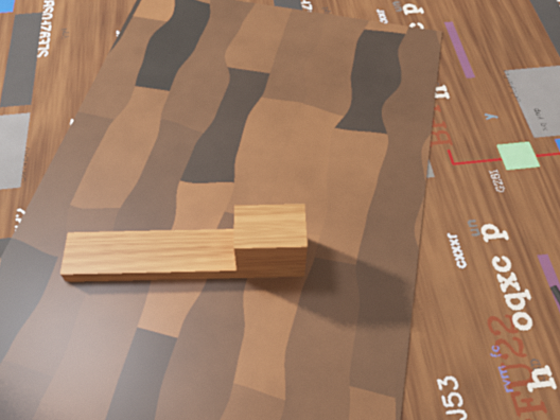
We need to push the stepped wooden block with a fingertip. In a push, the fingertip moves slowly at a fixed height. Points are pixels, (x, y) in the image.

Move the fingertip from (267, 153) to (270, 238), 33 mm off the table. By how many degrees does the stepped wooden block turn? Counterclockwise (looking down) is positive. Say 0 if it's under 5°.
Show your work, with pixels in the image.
In the image, it goes mostly down.
The center of mass is at (220, 247). Projected to the push's height, it's at (218, 231).
The push's line passes right of the center of mass.
Pushing down, right of the center of mass, turns it clockwise.
Answer: -21
